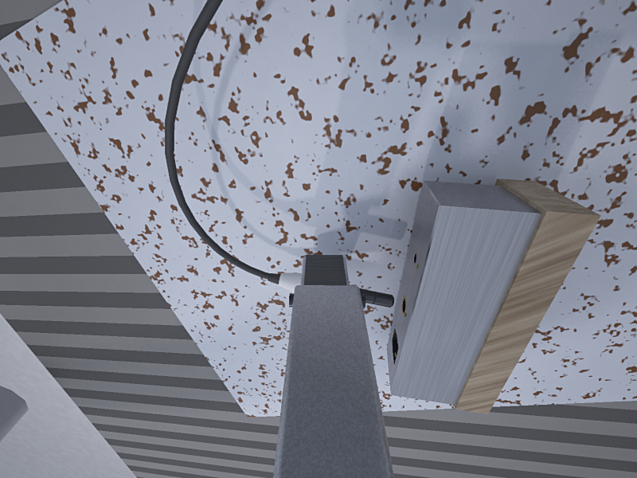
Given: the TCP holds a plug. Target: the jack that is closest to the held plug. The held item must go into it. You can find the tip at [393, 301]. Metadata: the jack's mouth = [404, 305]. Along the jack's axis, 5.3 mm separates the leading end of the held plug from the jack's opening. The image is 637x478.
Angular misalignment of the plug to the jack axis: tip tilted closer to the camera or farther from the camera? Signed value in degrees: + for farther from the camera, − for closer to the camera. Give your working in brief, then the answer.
If it were straight, the plug would be seen about 80° from end-on
It's seen about 76° from end-on
Its tail end leans 80 - 76 = 4° closer to the camera, so its tip points farther from the camera
Answer: 4

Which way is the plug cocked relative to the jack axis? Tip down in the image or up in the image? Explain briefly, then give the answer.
Tip at [393, 301]
50 mm back along its center line: [293, 281]
If it were straight, that would be at [293, 289]
The difference has a component of 7.6 px up in the image
At about 2.01 px/mm, that's 7.6 / 2.01 = 3.8 mm
Its tail end leans asin(3.8 / 50) = 4° that way, so its tip points down in the image
Answer: down

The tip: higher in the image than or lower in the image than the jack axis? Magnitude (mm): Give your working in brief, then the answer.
Tip at [393, 301], jack at [404, 305]
Gap along the axis ≈ 5.3 mm
Pushed straight in, it lands at [403, 302]
Its miss has a component of 2.9 px up in the image
Scale that way ≈ 2.1 px/mm
Offset = 2.9 / 2.1 = 1.4 mm
Answer: 1.4 mm higher

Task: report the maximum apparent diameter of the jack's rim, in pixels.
15

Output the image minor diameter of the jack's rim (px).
3

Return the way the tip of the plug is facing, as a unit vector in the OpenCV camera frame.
[0.98, 0.19, -0.05]

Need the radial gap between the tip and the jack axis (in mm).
1.5
